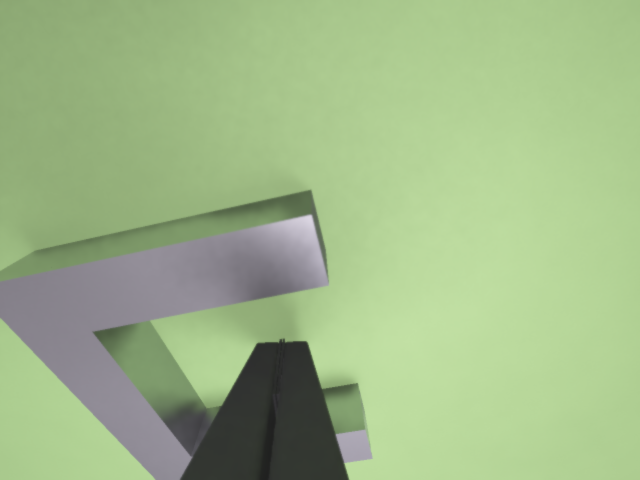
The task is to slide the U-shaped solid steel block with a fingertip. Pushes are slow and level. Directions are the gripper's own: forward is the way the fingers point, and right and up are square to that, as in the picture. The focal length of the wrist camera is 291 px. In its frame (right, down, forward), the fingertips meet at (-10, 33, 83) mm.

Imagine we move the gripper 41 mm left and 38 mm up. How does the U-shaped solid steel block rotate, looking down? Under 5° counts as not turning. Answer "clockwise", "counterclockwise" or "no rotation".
counterclockwise
